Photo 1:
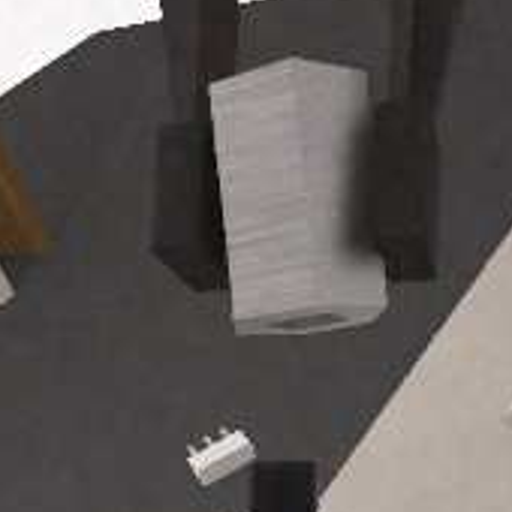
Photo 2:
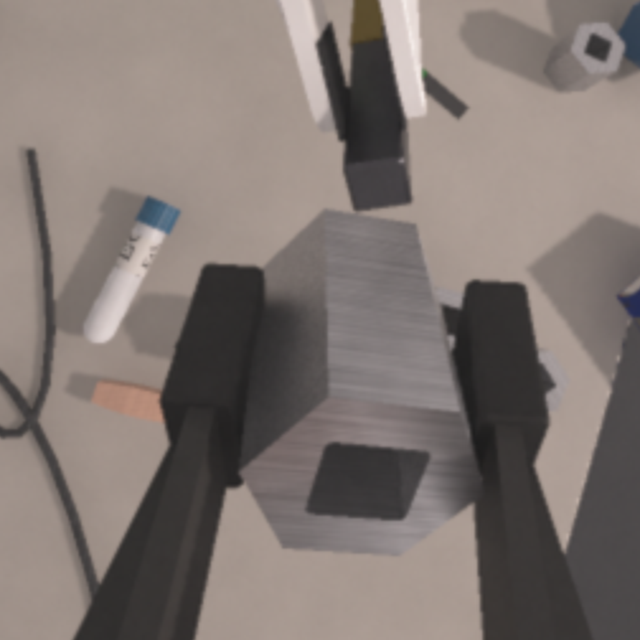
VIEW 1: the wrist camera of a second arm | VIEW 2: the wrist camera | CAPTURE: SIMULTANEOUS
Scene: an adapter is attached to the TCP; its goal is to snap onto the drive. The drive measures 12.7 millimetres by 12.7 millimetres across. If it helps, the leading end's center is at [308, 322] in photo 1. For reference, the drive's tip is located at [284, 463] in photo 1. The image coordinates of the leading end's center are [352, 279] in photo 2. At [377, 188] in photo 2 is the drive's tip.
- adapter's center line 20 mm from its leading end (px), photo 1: [297, 209]
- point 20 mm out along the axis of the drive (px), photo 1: [285, 356]
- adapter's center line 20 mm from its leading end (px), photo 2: [358, 365]
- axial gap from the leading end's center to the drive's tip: 25.9 mm
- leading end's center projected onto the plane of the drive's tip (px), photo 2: [356, 186]
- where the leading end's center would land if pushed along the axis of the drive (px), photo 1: [307, 462]

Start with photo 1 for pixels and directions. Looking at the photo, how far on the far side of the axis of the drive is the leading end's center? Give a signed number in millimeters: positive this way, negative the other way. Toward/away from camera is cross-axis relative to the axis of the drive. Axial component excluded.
-1.4

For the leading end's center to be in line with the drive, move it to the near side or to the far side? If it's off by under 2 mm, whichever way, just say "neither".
neither

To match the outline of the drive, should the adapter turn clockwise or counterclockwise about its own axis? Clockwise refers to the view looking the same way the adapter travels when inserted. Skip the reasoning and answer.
counterclockwise

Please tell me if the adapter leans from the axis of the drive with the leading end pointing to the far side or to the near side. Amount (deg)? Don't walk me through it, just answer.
far side, 6°

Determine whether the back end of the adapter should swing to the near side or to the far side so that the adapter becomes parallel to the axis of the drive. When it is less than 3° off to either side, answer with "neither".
far side

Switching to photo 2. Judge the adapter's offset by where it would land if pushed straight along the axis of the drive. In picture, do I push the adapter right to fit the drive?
Yes

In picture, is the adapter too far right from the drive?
No
